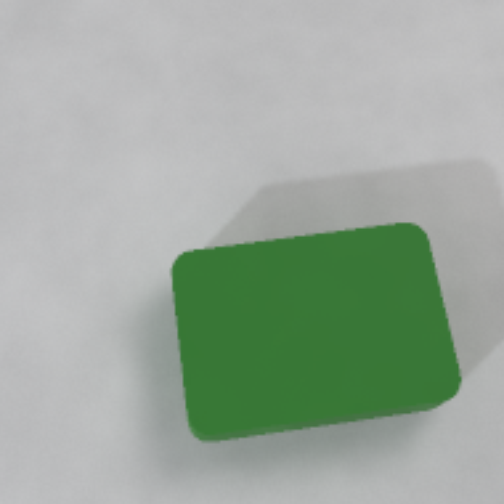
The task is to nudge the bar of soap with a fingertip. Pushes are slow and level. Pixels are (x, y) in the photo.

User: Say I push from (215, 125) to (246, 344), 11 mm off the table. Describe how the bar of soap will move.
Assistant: It slides, and turns counterclockwise by about 30° (seen from above).

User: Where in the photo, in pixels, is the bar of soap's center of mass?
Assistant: (309, 330)

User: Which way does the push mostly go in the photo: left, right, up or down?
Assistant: down
